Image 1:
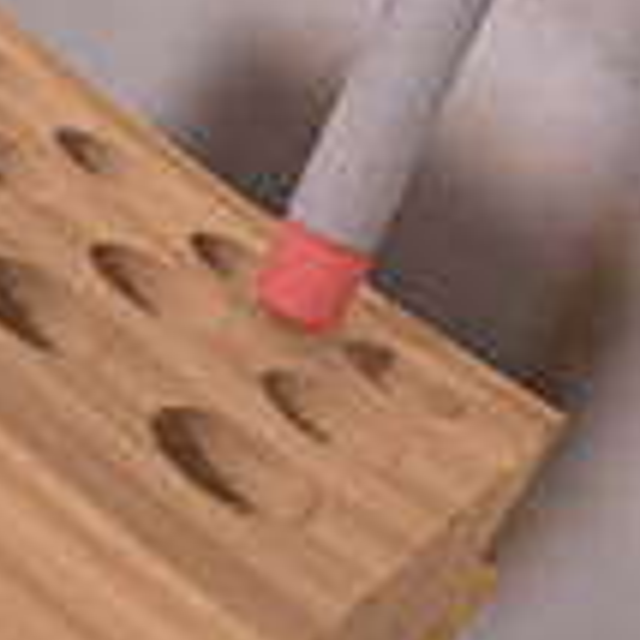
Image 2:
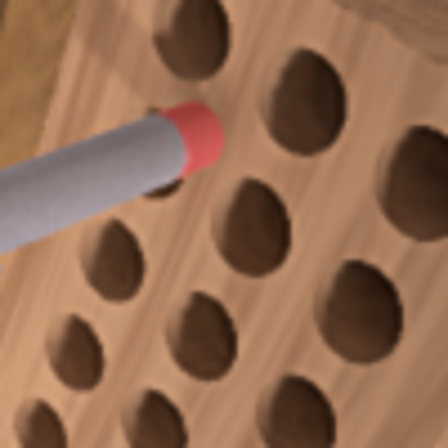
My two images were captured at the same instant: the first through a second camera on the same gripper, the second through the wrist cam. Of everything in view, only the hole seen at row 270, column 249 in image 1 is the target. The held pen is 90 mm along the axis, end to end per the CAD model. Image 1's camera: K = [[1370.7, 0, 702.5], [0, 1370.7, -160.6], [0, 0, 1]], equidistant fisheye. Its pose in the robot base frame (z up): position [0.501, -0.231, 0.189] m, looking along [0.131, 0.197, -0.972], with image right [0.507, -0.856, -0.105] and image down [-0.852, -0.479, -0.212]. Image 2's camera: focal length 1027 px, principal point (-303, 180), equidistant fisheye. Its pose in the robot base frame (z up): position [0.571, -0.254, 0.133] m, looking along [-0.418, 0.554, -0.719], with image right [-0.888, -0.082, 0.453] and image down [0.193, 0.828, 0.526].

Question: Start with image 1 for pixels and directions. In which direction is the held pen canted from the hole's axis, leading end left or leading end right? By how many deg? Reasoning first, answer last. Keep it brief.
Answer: Leading end at (293, 313)
30 mm back along its center line: (429, 22)
If it were straight, that would be at (454, 37)
The difference has a component of 29.5 px left
At about 11.19 px/mm, that's 29.5 / 11.19 = 2.6 mm
Its rear end leans asin(2.6 / 30) = 5° that way, so its leading end points right
So: Right, 5 deg
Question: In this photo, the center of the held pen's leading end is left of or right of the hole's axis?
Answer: Right
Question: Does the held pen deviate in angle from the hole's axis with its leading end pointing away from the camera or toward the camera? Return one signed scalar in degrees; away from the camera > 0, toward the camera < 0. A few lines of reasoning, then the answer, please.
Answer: If it were straight, the held pen would be seen about 72° from end-on
It's seen about 73° from end-on
Its rear end leans 73 - 72 = 1° away from the camera, so its leading end points toward the camera
So: -1
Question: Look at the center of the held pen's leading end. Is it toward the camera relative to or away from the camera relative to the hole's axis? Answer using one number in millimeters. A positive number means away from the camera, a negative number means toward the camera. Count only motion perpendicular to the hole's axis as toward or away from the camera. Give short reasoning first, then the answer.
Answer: Image 1: leading end at (293, 313), hole at (249, 270)
Image 2: leading end at (202, 131), hole at (150, 153)
Let g be the gap along the axis, d the offset away from image 1's camera, and s the offset to the right in image 1
s ≈ 5.7 mm
In image 1 it looks -1.5 mm out along the axis: 0.95 g + 0.3 d - 0.01 s = -1.5
In image 2 it looks -7.6 mm out along the axis: 0.65 g + 0.69 d - 0.33 s = -7.6
Solving: g = 1.6 mm, d = -9.8 mm
So: -9.8
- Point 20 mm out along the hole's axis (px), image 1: (346, 100)
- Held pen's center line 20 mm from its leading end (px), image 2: (101, 172)
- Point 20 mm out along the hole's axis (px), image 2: (53, 180)
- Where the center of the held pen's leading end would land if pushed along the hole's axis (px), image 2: (209, 129)
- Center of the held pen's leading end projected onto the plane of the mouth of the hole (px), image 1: (285, 327)
